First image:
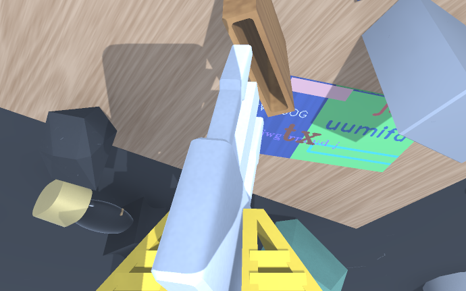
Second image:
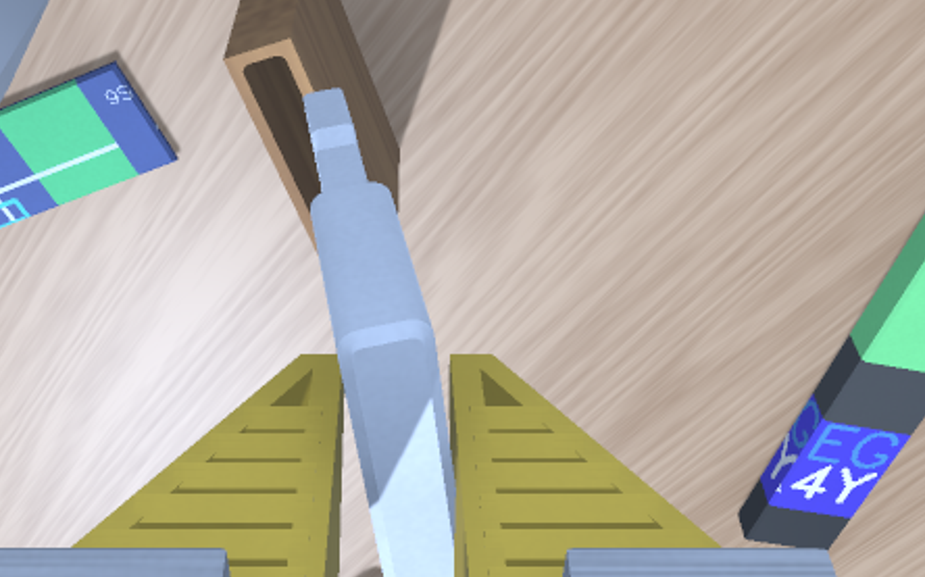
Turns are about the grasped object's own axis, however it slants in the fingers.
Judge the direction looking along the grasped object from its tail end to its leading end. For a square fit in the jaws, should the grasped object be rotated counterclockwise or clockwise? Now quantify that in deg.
7.4° clockwise
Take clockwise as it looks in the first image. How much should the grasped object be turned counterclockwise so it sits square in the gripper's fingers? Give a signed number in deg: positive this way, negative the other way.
-7.4
